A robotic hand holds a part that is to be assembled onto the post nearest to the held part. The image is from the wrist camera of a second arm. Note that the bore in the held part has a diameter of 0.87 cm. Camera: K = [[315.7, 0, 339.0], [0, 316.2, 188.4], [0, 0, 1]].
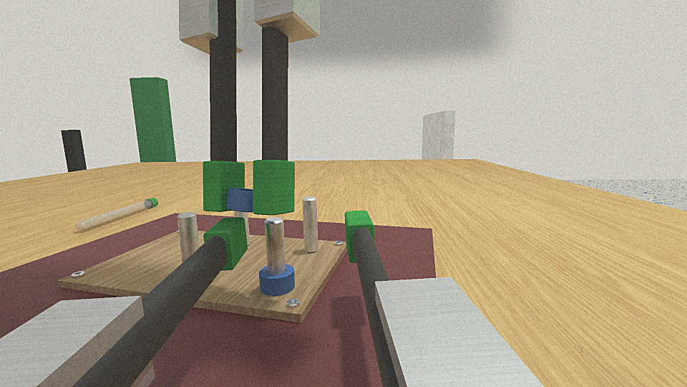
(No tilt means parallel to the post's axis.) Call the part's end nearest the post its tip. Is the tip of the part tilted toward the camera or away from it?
toward

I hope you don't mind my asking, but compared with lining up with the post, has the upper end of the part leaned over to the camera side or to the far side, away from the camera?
Far side

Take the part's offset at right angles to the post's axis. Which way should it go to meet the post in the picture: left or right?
Right

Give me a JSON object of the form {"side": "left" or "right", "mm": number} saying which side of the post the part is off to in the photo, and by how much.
{"side": "left", "mm": 10.8}

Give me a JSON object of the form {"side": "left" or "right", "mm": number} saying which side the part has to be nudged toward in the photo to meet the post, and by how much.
{"side": "right", "mm": 10.8}

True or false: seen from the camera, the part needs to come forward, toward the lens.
False

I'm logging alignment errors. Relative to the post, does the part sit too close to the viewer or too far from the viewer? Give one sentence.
It sits too close to the viewer.

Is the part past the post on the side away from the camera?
No

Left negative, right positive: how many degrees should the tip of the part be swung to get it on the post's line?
9°
